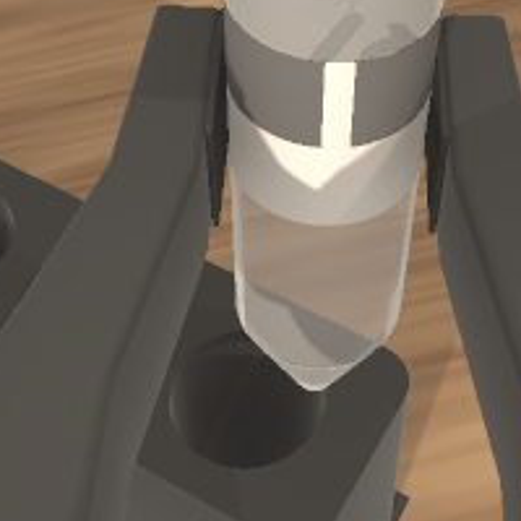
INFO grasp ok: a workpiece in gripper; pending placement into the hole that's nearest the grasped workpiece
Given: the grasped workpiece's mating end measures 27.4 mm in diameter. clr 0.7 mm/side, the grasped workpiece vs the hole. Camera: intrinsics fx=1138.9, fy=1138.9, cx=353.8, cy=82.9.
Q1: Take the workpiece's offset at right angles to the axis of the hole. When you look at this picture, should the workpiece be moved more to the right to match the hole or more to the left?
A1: left
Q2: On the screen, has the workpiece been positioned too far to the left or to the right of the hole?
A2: It has been positioned too far to the right.
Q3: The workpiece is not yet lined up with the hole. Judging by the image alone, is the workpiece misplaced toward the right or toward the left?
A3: Toward the right
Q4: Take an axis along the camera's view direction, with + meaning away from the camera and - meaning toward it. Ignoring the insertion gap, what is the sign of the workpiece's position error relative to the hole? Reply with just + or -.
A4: -
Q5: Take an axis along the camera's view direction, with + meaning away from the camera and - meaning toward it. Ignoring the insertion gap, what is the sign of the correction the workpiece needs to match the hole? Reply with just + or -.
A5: +
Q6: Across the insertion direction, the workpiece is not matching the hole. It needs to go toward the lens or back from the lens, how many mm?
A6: Back from the lens, 1.1 mm.
